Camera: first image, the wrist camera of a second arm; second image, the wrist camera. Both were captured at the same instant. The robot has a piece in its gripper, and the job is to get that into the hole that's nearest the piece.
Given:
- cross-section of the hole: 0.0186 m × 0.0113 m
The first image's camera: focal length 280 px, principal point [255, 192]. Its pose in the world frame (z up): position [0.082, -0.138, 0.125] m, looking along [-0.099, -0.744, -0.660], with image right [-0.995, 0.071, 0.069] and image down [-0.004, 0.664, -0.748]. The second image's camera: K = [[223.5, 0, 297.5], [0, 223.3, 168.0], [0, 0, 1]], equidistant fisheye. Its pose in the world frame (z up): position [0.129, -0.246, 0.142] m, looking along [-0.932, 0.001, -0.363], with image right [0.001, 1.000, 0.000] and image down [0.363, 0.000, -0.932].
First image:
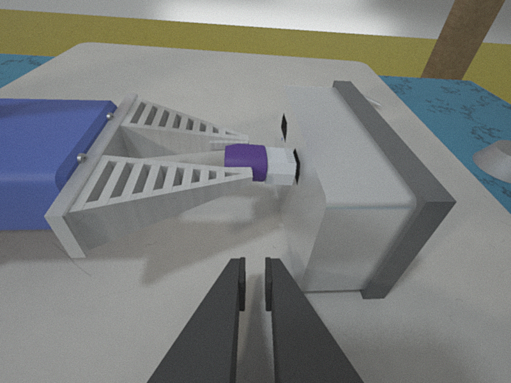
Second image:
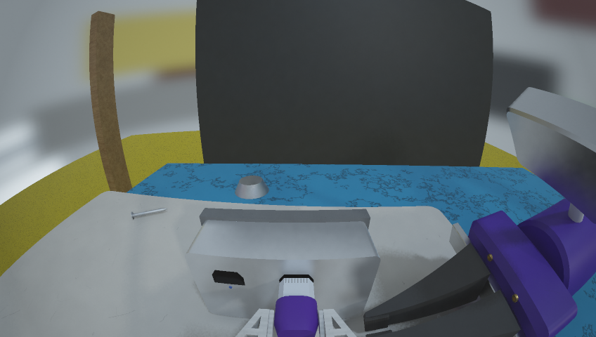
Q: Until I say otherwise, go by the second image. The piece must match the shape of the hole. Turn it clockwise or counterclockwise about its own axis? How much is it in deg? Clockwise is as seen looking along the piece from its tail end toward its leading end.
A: 0°

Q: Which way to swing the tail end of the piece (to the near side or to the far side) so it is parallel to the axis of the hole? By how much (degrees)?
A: far side, 4°

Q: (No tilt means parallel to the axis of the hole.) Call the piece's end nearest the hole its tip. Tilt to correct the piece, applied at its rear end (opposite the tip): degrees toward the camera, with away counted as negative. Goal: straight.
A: -4°
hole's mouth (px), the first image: [295, 164]
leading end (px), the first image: [291, 165]
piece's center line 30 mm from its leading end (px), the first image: [230, 161]
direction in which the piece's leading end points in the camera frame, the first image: [0.99, 0.05, 0.14]
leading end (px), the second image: [296, 284]
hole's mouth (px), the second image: [296, 281]
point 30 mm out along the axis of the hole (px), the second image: [296, 329]
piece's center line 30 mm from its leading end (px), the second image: [296, 331]
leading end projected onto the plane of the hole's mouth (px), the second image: [296, 281]
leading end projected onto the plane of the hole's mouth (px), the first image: [295, 165]
